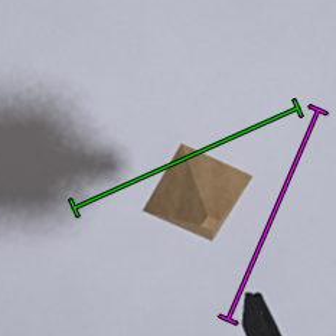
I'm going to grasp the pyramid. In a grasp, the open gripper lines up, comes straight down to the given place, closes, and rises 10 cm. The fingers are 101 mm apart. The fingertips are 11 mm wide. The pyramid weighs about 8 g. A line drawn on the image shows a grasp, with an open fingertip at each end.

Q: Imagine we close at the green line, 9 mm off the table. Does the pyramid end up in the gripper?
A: No.
